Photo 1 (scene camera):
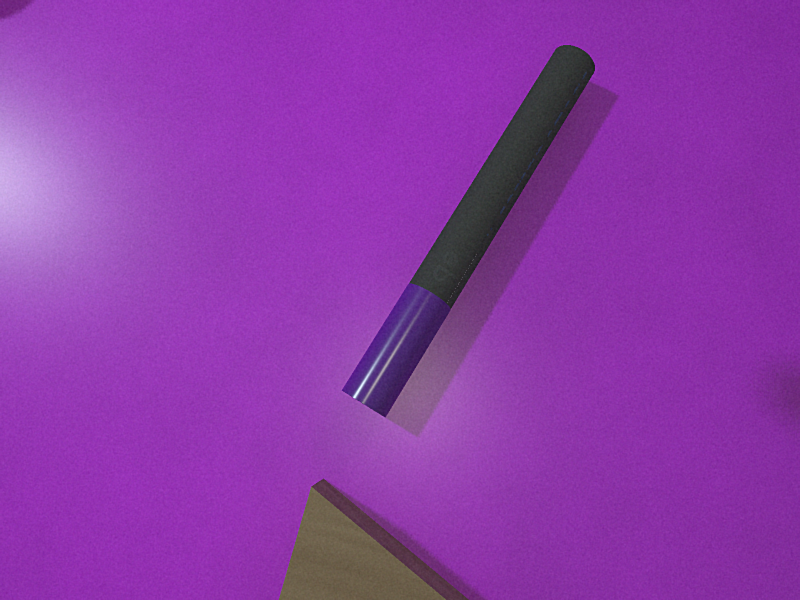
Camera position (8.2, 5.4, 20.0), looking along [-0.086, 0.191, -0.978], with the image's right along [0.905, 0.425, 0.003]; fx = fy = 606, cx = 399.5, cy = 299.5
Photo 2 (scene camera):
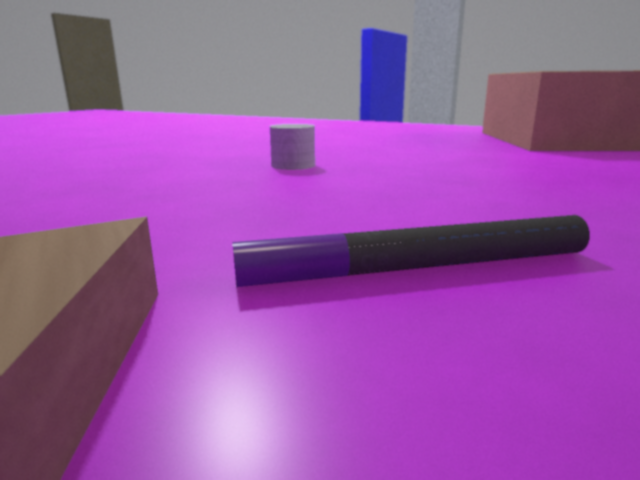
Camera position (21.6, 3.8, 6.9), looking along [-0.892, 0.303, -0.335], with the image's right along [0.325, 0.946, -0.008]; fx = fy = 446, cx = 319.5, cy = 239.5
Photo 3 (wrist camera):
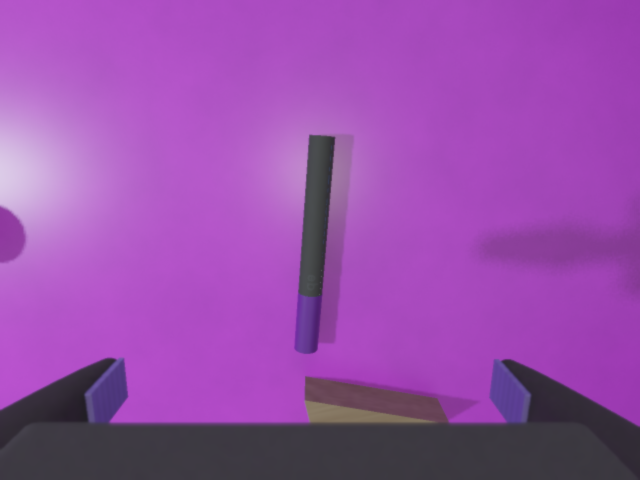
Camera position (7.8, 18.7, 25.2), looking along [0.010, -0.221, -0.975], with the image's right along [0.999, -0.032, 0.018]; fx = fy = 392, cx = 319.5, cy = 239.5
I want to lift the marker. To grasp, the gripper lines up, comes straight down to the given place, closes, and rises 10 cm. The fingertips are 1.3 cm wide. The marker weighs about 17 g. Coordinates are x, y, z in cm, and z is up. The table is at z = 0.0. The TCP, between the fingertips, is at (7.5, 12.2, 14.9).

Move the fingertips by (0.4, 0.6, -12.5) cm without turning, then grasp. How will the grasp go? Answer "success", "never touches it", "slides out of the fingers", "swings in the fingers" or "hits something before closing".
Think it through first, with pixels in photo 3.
Open fingertips: (228, 250) and (406, 251)
Their height above the table: 2.4 cm
Way in: clear.
Between the pads: nothing. They close 0.8 cm short of it.
Answer: never touches it

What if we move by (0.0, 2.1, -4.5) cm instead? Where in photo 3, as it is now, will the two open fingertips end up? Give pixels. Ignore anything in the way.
(172, 265) and (444, 267)

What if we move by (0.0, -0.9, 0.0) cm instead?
(132, 404) and (490, 404)

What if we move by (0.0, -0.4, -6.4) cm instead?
(193, 306) and (428, 308)

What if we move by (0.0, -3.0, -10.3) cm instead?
(218, 323) and (407, 324)
